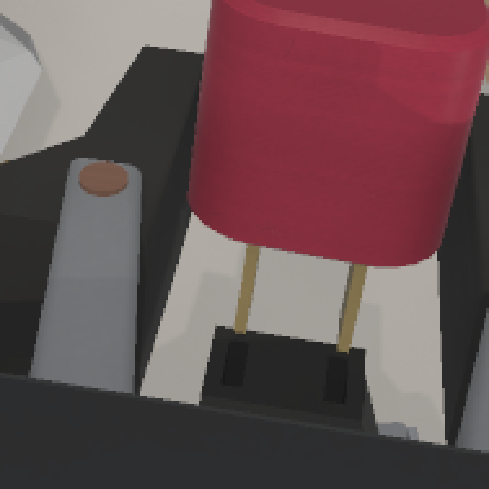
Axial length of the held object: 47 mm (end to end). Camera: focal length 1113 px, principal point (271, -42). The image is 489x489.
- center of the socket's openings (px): (285, 371)
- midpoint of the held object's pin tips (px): (293, 325)
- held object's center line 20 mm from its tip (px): (317, 196)
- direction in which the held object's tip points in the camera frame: [-0.13, 0.89, 0.43]
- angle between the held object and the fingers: 90 deg
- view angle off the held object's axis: 47 deg
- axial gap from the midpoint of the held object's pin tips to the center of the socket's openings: 5.9 mm
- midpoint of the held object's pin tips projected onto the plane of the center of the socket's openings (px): (288, 360)
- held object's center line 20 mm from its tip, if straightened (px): (311, 195)
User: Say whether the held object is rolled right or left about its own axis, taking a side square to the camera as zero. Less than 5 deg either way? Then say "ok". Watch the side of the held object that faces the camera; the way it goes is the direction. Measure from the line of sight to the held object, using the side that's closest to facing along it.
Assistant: ok
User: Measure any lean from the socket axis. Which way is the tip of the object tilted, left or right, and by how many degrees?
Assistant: Left, 2 degrees
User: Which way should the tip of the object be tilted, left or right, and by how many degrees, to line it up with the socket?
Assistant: Right, 2 degrees
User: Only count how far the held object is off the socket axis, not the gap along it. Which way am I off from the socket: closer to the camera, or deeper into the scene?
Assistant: Deeper into the scene.
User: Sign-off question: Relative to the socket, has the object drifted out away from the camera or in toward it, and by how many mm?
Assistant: Out away from the camera, 1.7 mm
